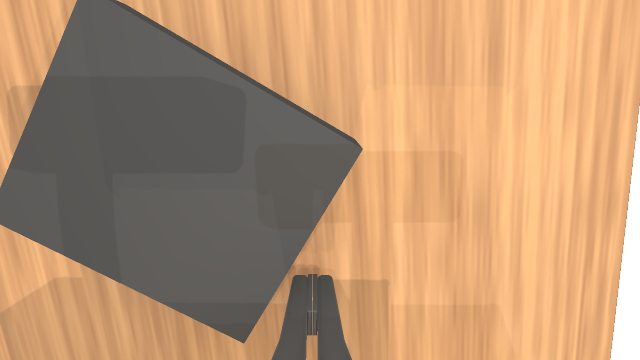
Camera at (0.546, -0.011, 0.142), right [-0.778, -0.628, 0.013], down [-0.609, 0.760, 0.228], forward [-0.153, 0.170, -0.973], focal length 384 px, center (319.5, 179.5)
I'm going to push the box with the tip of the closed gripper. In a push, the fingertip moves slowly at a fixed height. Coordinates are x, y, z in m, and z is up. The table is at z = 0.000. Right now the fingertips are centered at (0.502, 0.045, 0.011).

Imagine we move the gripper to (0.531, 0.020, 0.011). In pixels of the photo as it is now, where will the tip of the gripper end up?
(291, 186)

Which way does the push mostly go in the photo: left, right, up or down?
up

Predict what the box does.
It slides, and turns counterclockwise by about 20° (seen from above).
